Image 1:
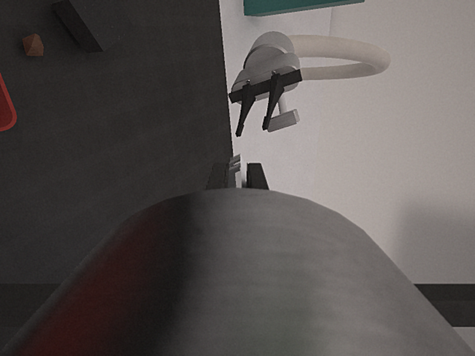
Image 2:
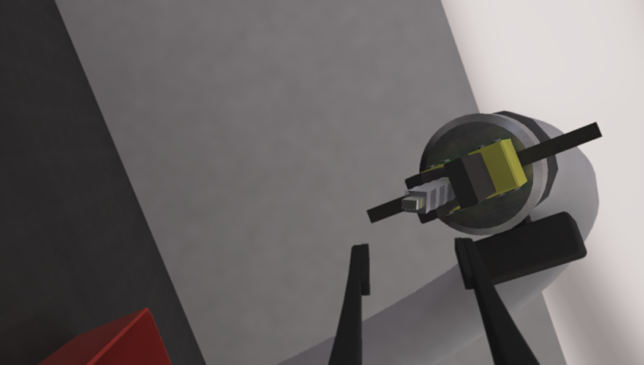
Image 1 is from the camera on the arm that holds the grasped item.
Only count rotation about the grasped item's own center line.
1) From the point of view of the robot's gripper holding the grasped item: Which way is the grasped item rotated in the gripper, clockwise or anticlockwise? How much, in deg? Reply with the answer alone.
anticlockwise, 25 degrees
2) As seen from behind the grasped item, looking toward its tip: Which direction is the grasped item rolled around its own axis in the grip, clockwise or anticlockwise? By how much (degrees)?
anticlockwise, 25 degrees
